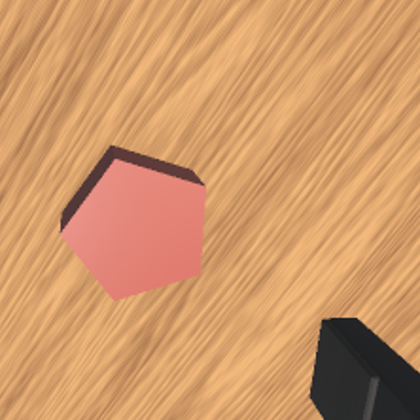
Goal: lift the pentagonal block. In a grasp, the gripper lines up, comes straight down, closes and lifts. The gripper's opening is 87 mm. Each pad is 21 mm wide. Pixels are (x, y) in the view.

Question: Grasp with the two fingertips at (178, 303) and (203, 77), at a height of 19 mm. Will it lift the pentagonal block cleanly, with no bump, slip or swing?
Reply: Yes
